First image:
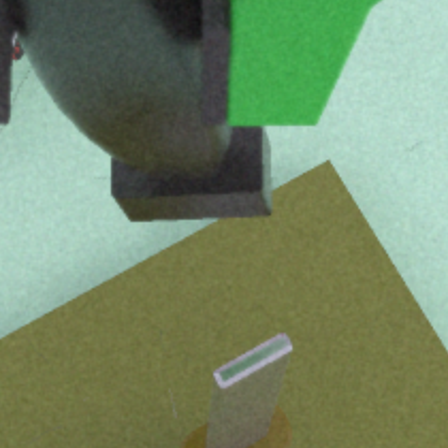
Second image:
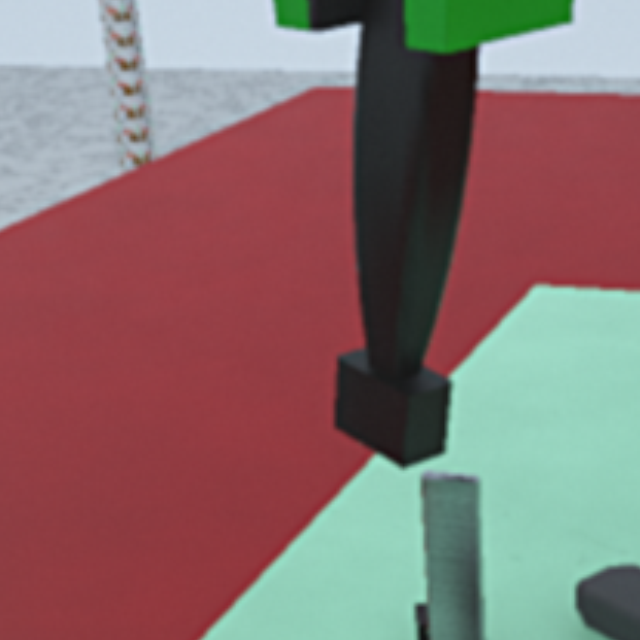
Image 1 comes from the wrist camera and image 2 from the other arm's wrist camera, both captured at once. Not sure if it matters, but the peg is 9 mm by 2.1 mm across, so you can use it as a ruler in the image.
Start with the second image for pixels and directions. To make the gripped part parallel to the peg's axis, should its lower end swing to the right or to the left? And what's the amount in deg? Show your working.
Lower end at (388, 441)
50 mm back along its center line: (416, 72)
If it were straight, that would be at (363, 67)
The difference has a component of 52.7 px to the right
At about 8.27 px/mm, that's 52.7 / 8.27 = 6.4 mm
Its back end leans asin(6.4 / 50) = 7° that way, so its lower end points to the left
So: 7° right
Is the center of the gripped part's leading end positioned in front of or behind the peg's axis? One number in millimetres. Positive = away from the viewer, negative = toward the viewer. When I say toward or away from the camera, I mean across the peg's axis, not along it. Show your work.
Lower end at (388, 441), peg at (449, 473)
Gap along the axis ≈ 12.4 mm
Pushed straight on, it lands at (394, 522)
Its miss has a component of 44.9 px toward the viewer
Scale that way ≈ 3.05 px/mm
Offset = 44.9 / 3.05 = 14.7 mm
So: -14.7
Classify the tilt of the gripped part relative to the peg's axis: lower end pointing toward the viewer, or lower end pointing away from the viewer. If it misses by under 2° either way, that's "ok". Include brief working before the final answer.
If it were straight, the gripped part would be seen about 66° from end-on
It's seen about 62° from end-on
Its back end leans 66 - 62 = 4° toward the viewer, so its lower end points away from the viewer
So: away
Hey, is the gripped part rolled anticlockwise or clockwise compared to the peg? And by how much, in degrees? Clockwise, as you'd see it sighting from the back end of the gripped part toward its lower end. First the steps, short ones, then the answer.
Across its lower end, its midline runs from (366, 449) to (410, 433)
Matched to the peg, that would run from (378, 453) to (398, 428)
So it's rolled about 29° clockwise
So: 29° clockwise
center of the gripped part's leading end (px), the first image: (199, 181)
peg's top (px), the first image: (253, 359)
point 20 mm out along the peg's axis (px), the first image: (262, 317)
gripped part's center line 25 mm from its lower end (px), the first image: (166, 115)
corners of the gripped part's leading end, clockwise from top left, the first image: (127, 146), (270, 139), (272, 216), (128, 223)
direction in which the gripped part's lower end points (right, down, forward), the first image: [0.12, 0.33, 0.94]
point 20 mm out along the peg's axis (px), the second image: (443, 347)
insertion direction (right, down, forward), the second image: [0.08, 0.89, 0.45]
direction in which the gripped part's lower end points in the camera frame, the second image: [-0.05, 0.86, 0.51]
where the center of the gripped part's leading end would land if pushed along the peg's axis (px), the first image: (197, 214)
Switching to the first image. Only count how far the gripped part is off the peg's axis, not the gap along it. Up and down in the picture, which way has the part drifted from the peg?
Up
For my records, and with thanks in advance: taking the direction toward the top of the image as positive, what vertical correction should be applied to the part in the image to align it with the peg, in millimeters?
-15.9 mm
